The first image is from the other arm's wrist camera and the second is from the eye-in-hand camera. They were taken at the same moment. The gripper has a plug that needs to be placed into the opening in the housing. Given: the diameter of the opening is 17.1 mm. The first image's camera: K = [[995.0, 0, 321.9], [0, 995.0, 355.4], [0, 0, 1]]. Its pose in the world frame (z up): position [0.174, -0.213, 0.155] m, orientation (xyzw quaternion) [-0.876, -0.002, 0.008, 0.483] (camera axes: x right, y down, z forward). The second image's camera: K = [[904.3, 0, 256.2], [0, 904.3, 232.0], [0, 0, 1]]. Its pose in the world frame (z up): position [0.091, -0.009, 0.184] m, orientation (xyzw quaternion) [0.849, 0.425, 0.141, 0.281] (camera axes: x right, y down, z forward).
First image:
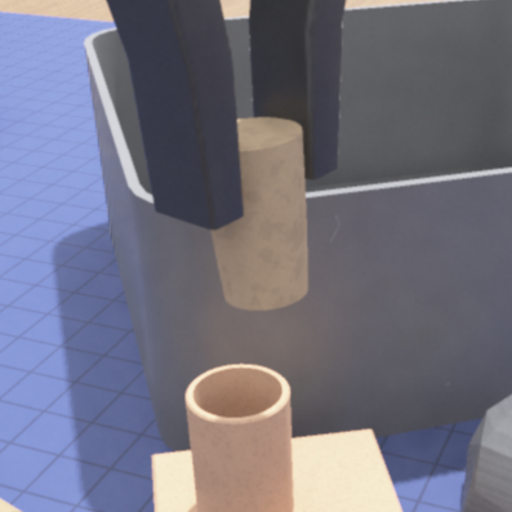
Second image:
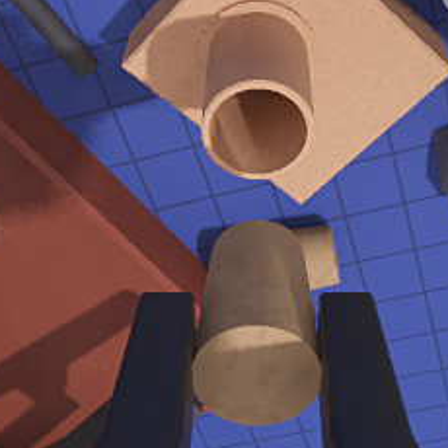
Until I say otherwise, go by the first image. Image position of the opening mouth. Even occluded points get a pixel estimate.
(237, 391)
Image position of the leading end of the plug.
(266, 290)
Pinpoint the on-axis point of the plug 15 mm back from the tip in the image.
(256, 209)
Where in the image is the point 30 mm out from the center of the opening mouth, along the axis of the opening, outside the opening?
(227, 248)
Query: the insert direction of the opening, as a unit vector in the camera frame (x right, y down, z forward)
[0.01, 0.85, 0.53]
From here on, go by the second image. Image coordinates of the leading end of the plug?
(257, 259)
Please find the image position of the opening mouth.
(258, 132)
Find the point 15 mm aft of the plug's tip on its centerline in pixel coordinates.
(257, 317)
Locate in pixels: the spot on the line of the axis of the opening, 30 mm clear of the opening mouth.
(258, 237)
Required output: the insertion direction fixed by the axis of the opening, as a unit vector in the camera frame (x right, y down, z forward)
[0.00, -0.60, 0.80]
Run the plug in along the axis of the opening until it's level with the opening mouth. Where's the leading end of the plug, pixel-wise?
(257, 174)
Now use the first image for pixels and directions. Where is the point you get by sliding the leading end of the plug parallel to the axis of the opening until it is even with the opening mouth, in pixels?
(271, 407)
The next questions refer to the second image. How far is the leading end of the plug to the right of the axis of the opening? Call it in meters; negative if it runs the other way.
-0.0001
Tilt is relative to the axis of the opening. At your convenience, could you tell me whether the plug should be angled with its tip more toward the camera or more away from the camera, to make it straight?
Toward
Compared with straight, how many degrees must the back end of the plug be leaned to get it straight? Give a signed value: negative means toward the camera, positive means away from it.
+4.4°
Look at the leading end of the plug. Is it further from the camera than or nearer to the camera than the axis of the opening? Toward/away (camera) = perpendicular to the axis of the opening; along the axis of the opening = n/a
Further
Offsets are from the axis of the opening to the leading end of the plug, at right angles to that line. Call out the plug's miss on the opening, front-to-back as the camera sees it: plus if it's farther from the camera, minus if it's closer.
+8.5 mm
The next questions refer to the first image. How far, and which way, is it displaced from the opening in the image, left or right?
6.2 mm right
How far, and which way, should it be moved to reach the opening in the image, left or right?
6.2 mm left
